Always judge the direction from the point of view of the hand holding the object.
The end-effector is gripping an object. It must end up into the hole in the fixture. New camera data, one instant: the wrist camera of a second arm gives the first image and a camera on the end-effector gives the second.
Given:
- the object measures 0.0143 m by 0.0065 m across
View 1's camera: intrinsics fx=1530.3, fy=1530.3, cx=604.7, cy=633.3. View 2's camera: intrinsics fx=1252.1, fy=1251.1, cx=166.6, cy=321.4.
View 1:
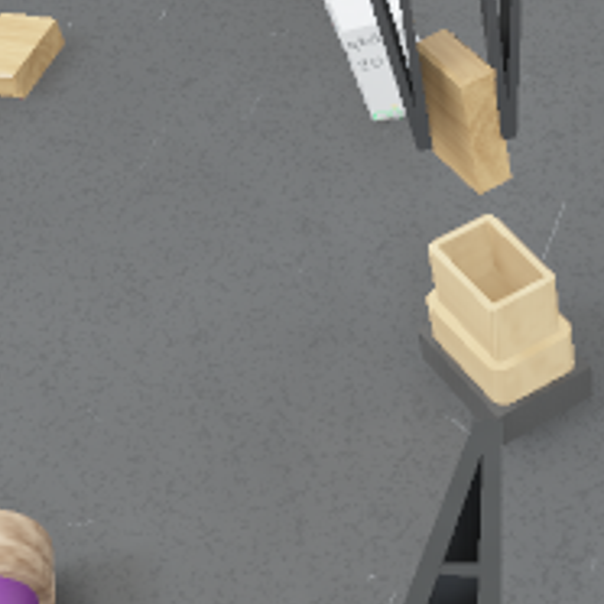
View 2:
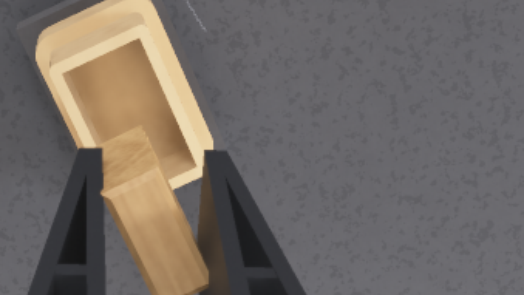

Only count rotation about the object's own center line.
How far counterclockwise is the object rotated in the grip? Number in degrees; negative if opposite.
27
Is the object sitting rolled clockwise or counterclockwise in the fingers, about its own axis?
Counterclockwise
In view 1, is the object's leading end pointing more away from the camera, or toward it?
Away
